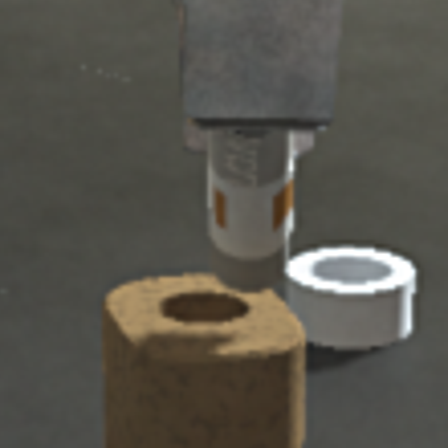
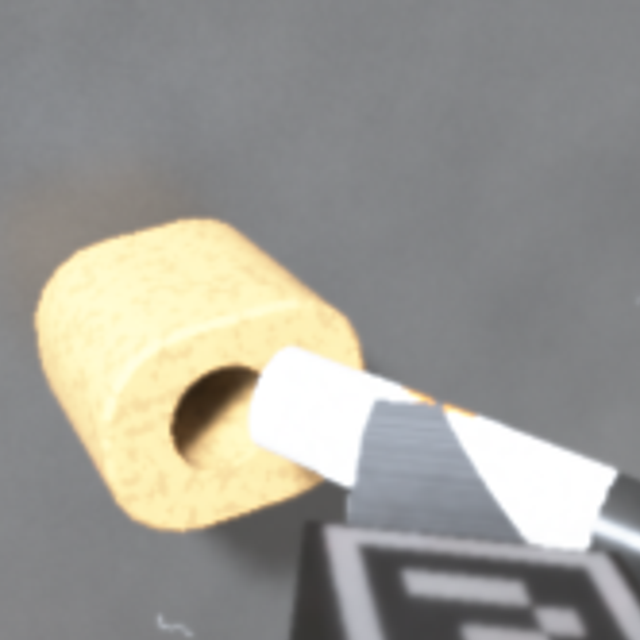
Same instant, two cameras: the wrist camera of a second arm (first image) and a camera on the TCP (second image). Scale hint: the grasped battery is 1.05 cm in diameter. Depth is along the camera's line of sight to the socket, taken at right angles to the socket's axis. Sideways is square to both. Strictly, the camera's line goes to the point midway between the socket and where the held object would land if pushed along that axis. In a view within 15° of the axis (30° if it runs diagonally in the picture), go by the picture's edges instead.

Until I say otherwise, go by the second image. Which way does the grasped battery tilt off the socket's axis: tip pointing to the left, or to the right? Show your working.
Tip at [274, 395]
30 mm back along its center line: [573, 519]
If it were straight, that would be at [444, 573]
The difference has a component of 142.4 px to the right
At about 12.02 px/mm, that's 142.4 / 12.02 = 11.8 mm
Its rear end leans asin(11.8 / 30) = 23° that way, so its tip points to the left
=> left
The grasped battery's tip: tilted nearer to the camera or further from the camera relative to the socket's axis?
nearer
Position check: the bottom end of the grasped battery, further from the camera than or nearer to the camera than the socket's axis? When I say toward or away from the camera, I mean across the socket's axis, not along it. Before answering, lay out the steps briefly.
The second image: tip at [274, 395], socket at [224, 418]
The first image: tip at [249, 262], socket at [203, 307]
Let g be the gap along the axis, d the offset away from the second image's camera, and s the offset to the right in the second image
s ≈ 5.5 mm
In the second image it looks 1.6 mm out along the axis: 0.61 g + 0.79 d - 0.03 s = 1.6
In the first image it looks 6.0 mm out along the axis: 0.94 g - 0.25 d - 0.25 s = 6.0
Solving: g = 7.0 mm, d = -3.2 mm
=> nearer
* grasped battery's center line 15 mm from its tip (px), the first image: [249, 192]
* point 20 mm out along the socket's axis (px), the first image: [203, 162]
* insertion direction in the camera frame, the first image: [-0.02, 0.89, 0.45]
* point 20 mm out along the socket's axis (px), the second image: [311, 522]
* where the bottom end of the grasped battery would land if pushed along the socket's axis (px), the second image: [246, 365]
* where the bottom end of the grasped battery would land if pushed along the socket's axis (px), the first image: [248, 312]
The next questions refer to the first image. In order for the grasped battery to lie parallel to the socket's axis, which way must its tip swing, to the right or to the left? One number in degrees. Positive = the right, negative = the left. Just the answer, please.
0
